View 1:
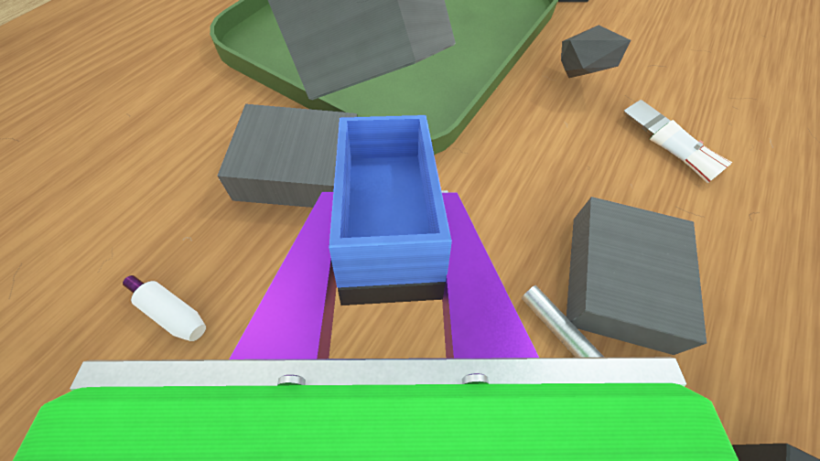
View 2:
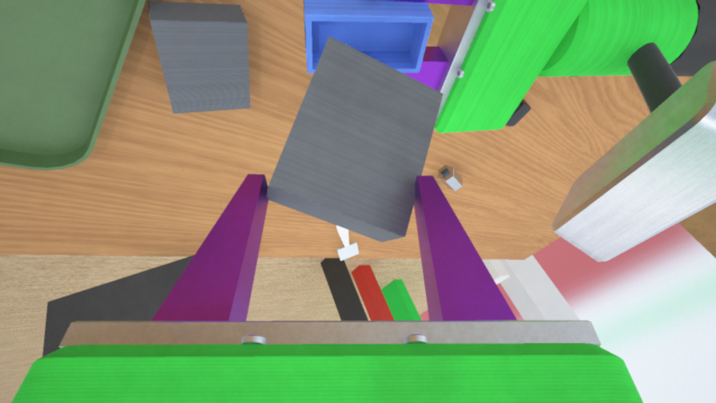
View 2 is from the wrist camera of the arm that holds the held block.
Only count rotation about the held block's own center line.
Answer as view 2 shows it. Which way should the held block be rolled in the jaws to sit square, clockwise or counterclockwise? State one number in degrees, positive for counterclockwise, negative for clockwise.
17
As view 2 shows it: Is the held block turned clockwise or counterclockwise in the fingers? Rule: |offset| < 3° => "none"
Clockwise
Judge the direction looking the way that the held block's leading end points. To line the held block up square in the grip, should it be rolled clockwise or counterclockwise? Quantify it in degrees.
17° counterclockwise
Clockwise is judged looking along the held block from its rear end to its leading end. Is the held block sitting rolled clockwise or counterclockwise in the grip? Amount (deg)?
17° clockwise
